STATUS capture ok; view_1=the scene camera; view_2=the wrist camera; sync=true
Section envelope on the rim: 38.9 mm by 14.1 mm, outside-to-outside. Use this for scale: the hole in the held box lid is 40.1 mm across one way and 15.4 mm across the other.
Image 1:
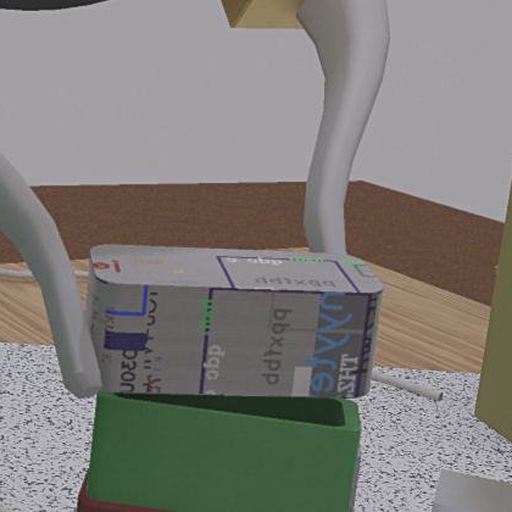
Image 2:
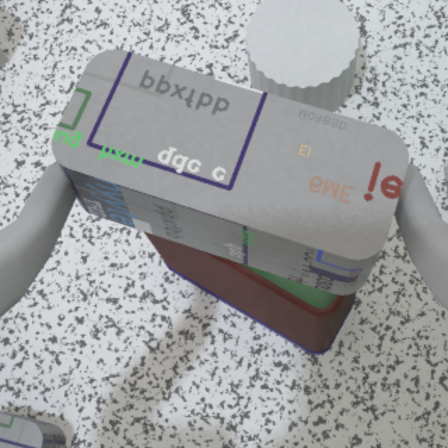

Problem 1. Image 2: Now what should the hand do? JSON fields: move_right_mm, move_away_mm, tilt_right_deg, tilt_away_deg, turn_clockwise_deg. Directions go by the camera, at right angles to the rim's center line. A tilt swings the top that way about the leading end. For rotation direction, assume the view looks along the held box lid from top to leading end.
{"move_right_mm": 0.8, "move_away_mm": 2.6, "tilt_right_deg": -4, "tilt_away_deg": -3, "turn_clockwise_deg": 12}

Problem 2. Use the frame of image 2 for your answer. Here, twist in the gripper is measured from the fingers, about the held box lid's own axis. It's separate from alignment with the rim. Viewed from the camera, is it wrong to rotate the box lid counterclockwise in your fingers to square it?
No
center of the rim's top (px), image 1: x=229, y=398
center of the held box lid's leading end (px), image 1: x=224, y=371
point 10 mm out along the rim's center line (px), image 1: x=237, y=334
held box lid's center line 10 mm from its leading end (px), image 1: x=230, y=309
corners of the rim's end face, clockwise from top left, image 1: x=107, y=366, x=356, y=400, x=362, y=432, x=95, y=396
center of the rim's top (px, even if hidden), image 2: x=235, y=185
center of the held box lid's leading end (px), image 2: x=232, y=197
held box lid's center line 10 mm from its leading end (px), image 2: x=230, y=169
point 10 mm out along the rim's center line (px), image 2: x=229, y=162
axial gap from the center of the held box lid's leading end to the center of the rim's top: 3 mm
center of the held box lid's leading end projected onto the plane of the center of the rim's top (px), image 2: x=233, y=203
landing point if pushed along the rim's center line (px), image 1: x=221, y=391
